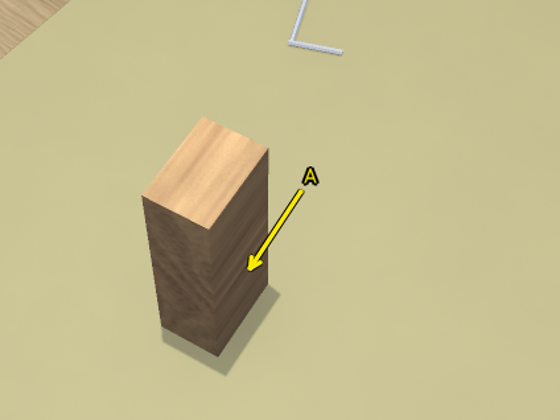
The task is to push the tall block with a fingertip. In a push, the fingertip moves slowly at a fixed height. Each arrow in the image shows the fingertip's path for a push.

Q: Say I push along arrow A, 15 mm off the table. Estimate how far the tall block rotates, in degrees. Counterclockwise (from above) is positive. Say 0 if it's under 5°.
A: -8
